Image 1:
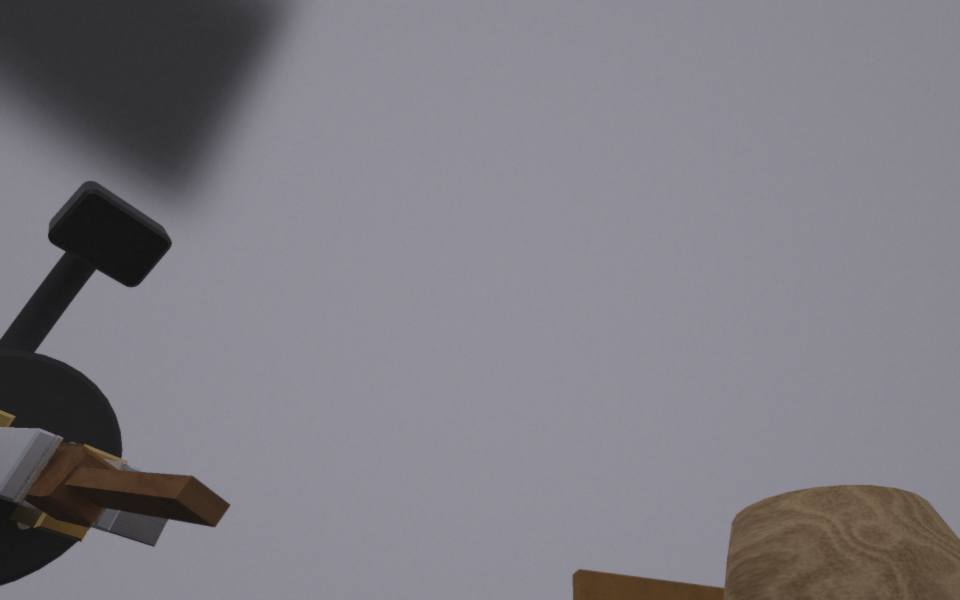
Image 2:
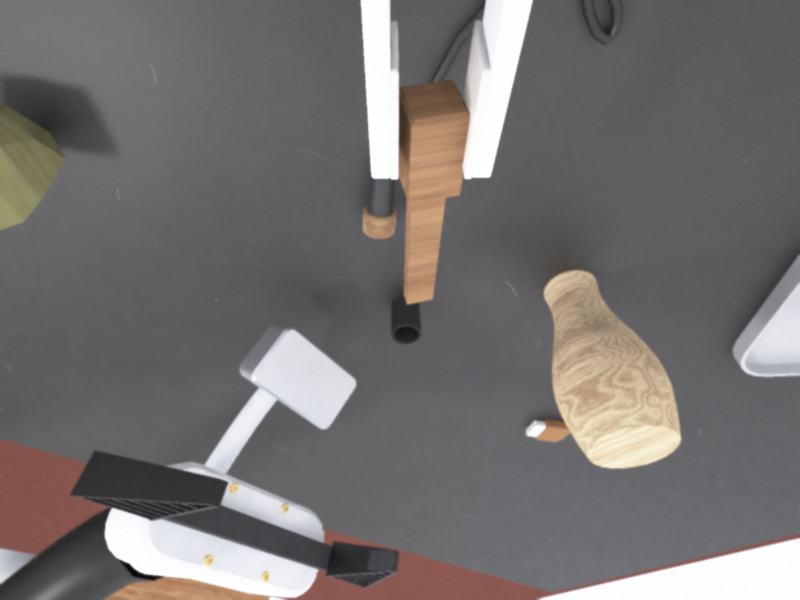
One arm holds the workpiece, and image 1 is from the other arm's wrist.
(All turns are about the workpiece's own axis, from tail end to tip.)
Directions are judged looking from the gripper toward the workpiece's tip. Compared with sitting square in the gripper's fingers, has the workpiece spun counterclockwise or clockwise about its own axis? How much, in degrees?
12.8° counterclockwise
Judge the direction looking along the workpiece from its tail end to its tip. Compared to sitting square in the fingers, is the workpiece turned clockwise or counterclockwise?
counterclockwise
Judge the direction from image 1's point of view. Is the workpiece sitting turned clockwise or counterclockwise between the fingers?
clockwise
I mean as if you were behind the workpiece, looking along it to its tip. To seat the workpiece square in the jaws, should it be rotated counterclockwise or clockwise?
clockwise
